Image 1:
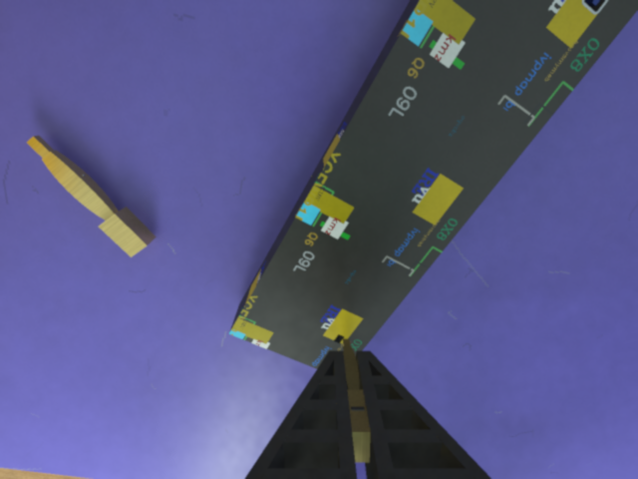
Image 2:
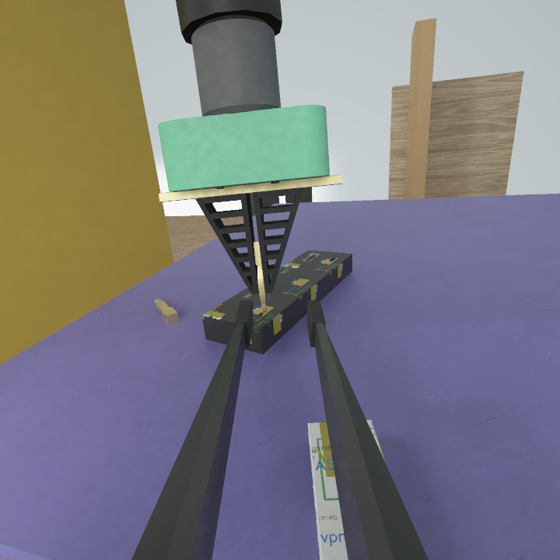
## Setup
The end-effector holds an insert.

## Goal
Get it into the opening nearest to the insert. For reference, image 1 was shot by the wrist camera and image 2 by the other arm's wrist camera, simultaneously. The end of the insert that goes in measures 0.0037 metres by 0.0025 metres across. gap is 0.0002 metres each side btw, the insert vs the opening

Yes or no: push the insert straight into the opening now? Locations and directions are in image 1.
No. Swing the insert's rear end 14° to the far side, pivoting on its leading end. Roll it 30° clockwise, as seen from its rear end. Move the insert 3 mm left and 1 mm to the near side. Then guide it straight in.
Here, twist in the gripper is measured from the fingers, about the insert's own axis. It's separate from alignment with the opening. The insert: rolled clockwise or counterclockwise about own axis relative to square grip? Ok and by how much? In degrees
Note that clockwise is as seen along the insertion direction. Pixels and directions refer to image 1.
Unclear from this view: somewhere between 22° clockwise and 11° counterclockwise. A closer look or another angle would help.
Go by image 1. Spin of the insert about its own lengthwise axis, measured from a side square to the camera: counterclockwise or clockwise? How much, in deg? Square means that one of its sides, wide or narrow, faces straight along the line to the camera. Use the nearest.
Unclear from this view: probably between 32° clockwise and 1° counterclockwise. I'd look again from closer, or from another side.
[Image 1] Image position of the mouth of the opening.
(339, 338)
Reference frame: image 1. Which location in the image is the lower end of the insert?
(346, 343)
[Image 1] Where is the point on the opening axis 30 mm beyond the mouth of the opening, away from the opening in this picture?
(345, 404)
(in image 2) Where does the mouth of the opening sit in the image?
(261, 314)
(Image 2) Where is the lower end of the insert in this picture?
(264, 312)
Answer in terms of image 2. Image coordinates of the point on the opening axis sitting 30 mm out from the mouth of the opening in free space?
(256, 274)
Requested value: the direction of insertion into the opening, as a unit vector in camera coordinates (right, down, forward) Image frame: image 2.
[0.08, 0.93, 0.35]
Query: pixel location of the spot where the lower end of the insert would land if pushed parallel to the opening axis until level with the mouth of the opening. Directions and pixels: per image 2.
(264, 314)
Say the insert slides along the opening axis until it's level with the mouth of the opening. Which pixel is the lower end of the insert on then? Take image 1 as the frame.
(345, 340)
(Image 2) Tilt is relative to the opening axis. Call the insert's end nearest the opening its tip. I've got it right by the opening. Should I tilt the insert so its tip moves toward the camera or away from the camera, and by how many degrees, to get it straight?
Tip away from the camera, 14°
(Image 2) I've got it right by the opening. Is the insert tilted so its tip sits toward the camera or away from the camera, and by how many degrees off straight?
Tip toward the camera, 14°
